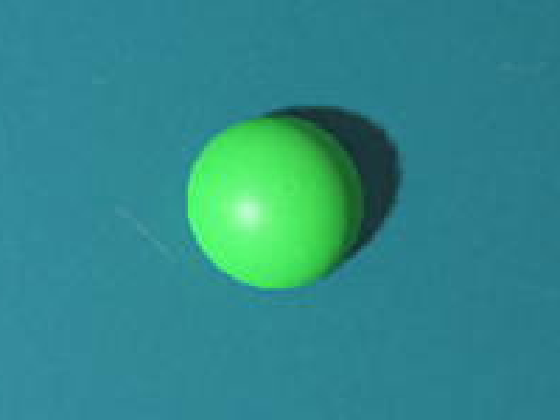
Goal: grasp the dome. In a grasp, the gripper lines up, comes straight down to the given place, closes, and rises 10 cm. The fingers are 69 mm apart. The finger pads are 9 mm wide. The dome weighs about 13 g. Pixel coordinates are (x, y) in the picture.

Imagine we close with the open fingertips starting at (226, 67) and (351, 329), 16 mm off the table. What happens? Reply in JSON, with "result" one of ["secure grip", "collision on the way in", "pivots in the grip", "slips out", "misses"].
{"result": "slips out"}
